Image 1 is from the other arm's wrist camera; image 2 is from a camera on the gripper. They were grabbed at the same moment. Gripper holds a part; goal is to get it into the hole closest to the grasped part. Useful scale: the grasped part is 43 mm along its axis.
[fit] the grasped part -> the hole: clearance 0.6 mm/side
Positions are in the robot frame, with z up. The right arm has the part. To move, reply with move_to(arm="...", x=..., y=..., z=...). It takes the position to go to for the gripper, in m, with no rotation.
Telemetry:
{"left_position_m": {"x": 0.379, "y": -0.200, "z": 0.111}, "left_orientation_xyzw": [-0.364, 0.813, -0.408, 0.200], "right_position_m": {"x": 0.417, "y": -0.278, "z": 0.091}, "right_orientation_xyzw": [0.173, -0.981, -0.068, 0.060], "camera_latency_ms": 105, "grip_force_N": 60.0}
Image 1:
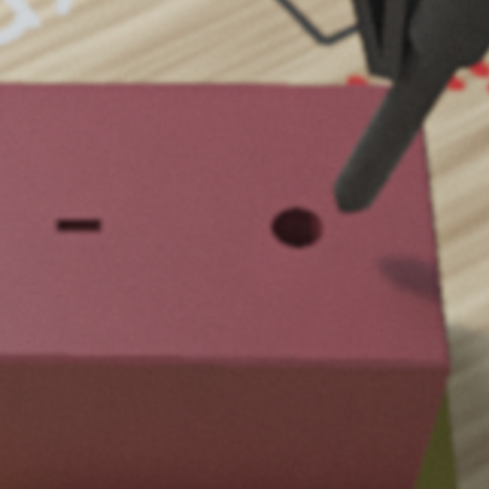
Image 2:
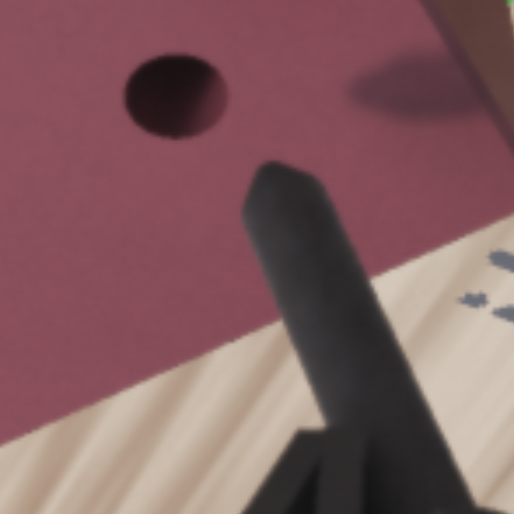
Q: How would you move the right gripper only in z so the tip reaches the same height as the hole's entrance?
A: move_to(arm="right", x=0.417, y=-0.278, z=0.084)

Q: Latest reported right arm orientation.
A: [0.173, -0.981, -0.068, 0.060]

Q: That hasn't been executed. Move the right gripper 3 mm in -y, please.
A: move_to(arm="right", x=0.417, y=-0.281, z=0.091)
